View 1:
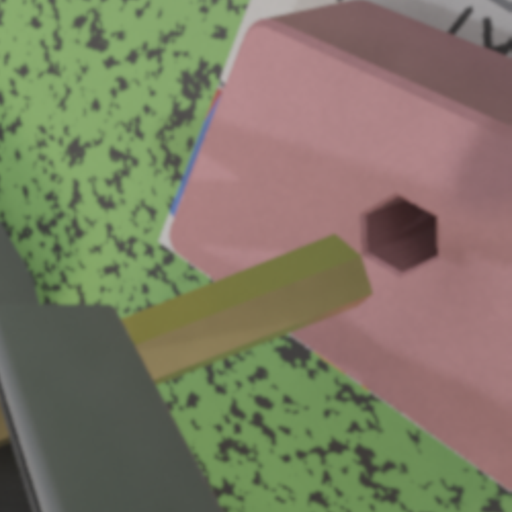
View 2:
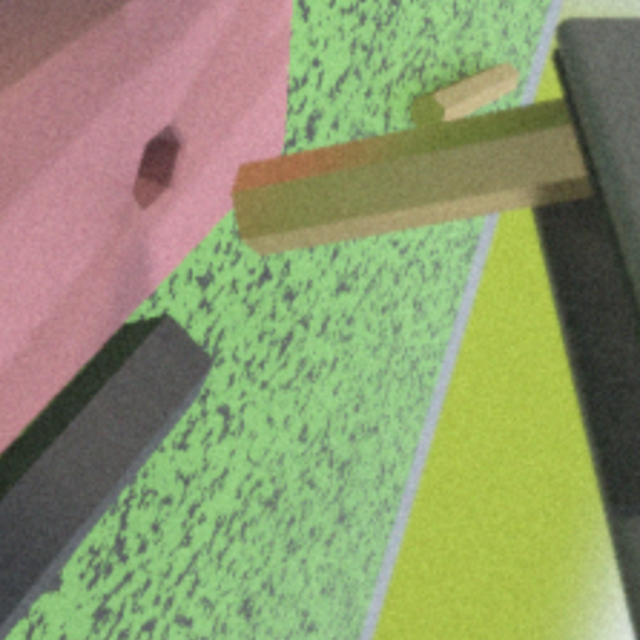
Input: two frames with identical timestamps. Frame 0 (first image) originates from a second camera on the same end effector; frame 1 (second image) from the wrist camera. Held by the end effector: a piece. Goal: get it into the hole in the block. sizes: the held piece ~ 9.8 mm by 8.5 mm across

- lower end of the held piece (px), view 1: (346, 270)
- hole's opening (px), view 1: (398, 235)
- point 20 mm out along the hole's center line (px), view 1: (294, 274)
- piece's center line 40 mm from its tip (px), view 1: (37, 392)
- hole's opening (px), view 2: (159, 168)
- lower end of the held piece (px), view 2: (250, 210)
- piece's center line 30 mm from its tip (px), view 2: (531, 155)
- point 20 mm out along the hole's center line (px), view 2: (322, 228)
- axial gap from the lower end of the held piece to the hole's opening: 1.24 cm
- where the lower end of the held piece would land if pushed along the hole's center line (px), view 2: (150, 173)
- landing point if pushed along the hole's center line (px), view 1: (409, 246)
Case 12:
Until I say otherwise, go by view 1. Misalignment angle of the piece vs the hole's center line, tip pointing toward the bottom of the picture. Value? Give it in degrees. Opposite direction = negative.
-1
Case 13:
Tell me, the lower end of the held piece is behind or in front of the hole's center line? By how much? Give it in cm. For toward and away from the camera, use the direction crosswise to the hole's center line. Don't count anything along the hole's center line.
in front, 0.07 cm
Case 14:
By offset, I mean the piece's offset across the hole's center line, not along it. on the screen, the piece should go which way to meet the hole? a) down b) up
b
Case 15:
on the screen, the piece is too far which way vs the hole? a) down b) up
a
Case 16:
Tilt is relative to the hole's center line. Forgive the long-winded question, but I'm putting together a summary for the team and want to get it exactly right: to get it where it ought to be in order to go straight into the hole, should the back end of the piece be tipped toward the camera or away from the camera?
Toward
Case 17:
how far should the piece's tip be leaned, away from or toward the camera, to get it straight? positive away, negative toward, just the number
+29°
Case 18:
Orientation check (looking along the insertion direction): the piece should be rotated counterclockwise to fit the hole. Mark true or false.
False
